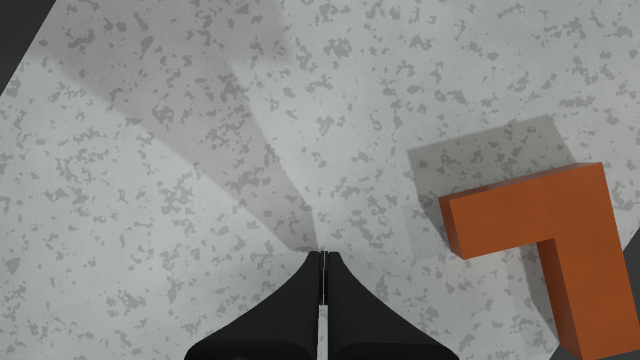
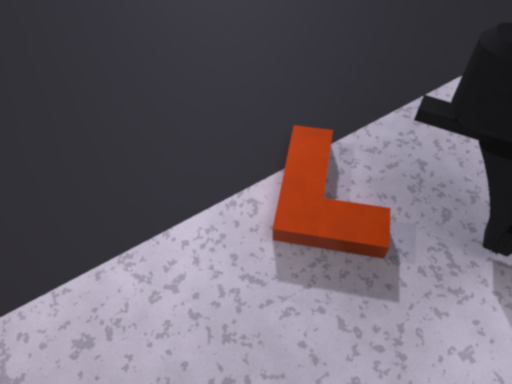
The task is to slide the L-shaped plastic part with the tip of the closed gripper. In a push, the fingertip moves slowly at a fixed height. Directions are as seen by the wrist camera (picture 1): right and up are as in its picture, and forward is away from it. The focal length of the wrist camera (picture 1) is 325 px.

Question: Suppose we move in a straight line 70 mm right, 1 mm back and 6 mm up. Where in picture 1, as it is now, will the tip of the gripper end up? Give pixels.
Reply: (501, 252)

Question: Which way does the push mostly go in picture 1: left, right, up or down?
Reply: right

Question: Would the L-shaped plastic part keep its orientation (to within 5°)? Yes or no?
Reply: Yes

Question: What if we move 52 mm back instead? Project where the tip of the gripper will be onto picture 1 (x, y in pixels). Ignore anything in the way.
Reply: (326, 324)

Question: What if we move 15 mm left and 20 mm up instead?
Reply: (287, 217)

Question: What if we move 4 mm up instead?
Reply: (324, 256)

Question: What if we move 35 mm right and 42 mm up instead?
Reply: (411, 161)

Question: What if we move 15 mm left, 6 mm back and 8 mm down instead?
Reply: (284, 292)

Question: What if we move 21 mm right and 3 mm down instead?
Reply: (375, 273)
